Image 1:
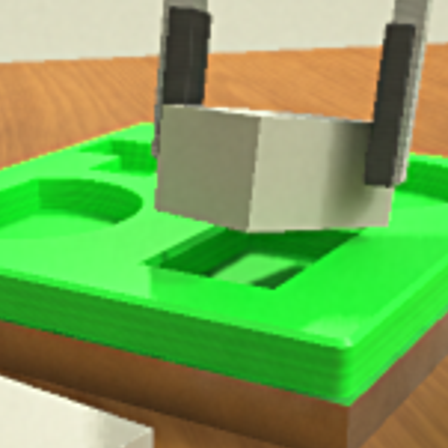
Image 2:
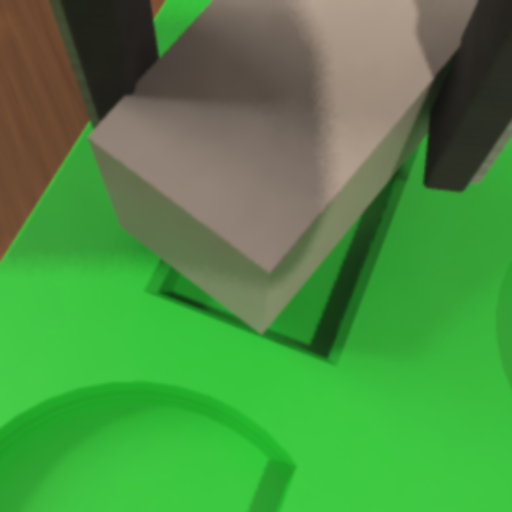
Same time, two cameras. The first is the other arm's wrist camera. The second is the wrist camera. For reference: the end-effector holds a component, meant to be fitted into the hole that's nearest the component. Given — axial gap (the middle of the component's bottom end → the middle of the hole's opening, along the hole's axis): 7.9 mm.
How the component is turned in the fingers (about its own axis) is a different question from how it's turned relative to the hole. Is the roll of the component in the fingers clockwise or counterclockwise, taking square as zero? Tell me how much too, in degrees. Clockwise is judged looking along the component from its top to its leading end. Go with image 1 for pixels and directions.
clockwise, 31°
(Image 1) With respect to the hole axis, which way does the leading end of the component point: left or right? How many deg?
left, 5°
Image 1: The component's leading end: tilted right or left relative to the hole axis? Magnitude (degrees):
left, 5°
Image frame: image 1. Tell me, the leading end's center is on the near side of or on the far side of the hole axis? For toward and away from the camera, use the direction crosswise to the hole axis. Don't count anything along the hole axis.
near side
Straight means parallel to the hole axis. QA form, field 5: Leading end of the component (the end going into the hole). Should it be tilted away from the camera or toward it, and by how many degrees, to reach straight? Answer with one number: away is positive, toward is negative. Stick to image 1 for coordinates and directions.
9°
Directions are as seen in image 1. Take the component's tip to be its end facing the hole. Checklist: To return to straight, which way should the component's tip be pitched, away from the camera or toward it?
The tip should be pitched 9° away from the camera.
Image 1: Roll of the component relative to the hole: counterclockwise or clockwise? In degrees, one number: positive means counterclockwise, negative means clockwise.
-17
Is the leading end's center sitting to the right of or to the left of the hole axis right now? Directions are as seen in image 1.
right
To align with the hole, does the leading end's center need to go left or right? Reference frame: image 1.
left
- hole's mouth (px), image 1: (259, 244)
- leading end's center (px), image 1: (273, 218)
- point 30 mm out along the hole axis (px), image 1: (262, 135)
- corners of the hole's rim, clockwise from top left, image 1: (148, 262), (250, 210), (360, 227), (270, 286)
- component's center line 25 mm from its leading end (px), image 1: (284, 124)
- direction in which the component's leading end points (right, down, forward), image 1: [-0.09, 0.95, 0.29]
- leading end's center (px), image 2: (280, 173)
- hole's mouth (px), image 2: (292, 208)
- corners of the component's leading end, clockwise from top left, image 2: (297, 26), (437, 121), (261, 334), (120, 227)
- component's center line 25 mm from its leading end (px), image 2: (292, 81)
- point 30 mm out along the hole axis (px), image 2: (323, 85)
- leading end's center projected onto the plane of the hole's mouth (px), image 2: (274, 201)
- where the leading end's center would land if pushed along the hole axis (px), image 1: (272, 246)
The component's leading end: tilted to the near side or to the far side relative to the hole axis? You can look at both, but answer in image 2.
far side
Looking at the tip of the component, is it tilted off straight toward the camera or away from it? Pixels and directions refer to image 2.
Away
